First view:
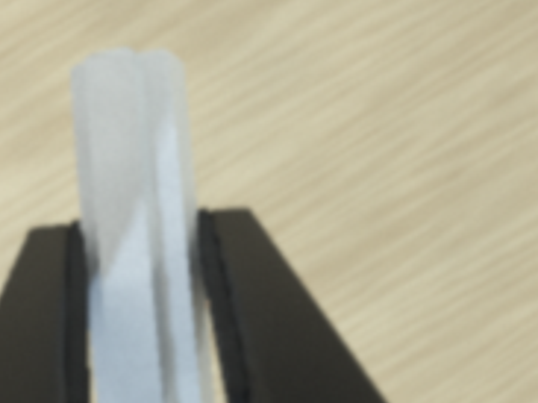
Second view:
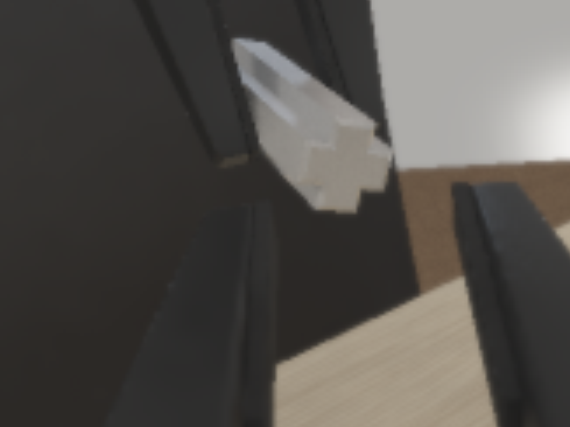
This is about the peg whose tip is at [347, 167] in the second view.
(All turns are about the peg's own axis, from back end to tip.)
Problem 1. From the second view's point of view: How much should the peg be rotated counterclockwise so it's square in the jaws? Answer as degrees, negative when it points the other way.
20
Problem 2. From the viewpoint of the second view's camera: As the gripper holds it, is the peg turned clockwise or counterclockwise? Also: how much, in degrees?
Clockwise, 20°
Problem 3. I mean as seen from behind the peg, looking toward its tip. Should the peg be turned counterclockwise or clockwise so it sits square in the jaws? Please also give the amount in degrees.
Clockwise, 20°
